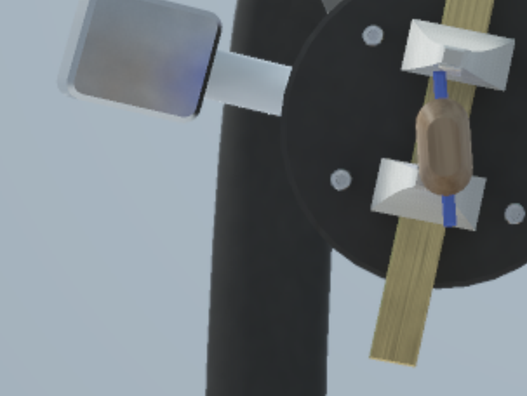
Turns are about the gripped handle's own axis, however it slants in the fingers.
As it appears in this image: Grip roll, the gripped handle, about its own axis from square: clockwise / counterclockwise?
Counterclockwise
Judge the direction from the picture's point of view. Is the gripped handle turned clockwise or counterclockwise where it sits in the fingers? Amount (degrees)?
Counterclockwise, 16°
